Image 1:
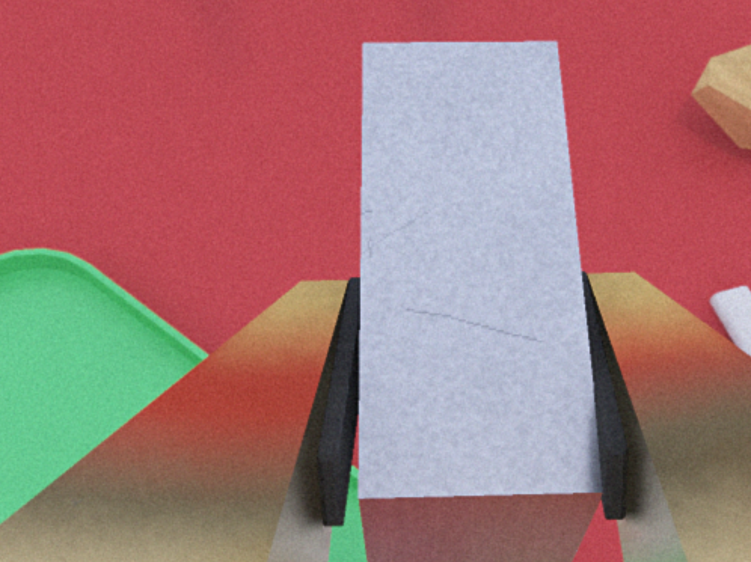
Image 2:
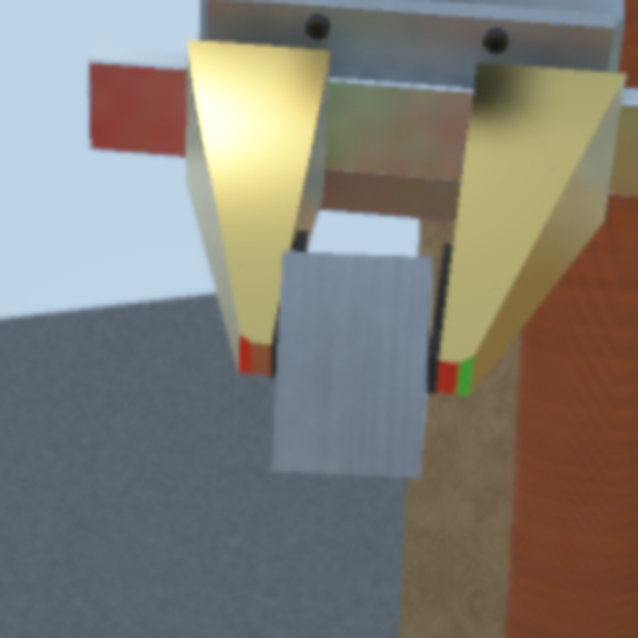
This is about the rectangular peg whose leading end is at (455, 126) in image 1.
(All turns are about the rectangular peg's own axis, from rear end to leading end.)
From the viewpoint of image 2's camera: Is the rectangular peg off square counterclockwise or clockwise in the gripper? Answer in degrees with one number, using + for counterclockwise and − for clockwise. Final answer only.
3

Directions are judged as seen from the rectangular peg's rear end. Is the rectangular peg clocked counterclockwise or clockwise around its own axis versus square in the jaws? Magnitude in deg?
Clockwise, 3 degrees

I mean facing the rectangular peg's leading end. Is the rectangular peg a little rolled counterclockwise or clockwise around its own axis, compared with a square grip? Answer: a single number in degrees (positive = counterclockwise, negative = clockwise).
3

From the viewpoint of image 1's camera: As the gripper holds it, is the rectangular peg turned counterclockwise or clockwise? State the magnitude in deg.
Clockwise, 3 degrees
